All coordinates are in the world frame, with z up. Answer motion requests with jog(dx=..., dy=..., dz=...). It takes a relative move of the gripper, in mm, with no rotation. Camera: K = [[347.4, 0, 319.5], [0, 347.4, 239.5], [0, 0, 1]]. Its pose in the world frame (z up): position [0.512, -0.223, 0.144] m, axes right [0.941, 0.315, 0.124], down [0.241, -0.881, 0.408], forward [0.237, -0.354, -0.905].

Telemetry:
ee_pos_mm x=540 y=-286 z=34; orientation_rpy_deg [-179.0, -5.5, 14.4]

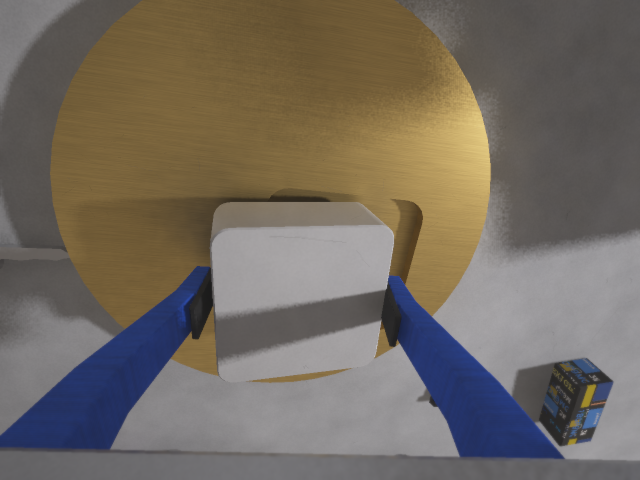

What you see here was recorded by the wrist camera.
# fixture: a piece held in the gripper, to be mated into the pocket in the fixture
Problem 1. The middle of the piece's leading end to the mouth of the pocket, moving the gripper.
jog(dx=19, dy=4, dz=-6)
